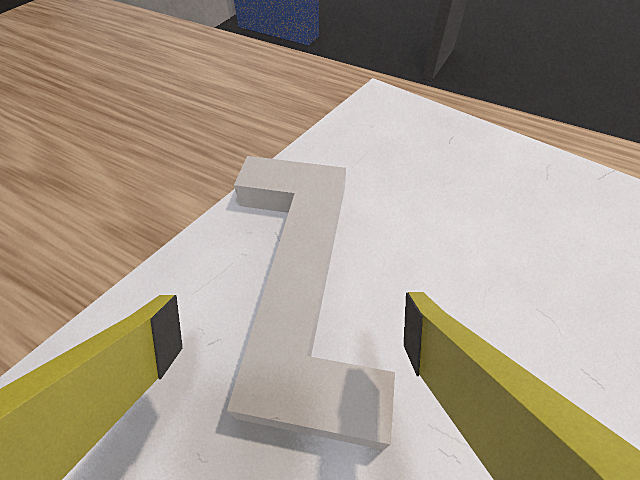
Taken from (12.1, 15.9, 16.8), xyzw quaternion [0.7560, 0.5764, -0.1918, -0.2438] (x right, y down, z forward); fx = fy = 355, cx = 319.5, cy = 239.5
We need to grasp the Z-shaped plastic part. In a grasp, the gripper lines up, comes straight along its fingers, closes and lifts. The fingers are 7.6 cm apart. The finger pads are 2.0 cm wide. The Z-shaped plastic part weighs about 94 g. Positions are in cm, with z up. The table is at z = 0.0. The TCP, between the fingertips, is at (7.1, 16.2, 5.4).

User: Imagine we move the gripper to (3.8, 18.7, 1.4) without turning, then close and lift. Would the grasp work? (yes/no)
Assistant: yes

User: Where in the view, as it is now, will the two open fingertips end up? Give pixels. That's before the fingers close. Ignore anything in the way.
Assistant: (256, 281) and (410, 279)

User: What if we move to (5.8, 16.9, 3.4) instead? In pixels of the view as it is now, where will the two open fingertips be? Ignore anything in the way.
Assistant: (213, 309) and (399, 306)

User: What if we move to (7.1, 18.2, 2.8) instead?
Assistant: (251, 336) and (438, 334)

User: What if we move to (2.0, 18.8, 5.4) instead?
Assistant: (237, 199) and (413, 197)

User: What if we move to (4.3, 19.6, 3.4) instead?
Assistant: (271, 263) and (443, 260)

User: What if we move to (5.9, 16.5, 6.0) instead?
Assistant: (184, 280) and (403, 278)

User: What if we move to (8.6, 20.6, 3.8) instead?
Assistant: (317, 347) and (523, 344)

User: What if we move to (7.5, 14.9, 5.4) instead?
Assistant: (138, 343) and (371, 340)
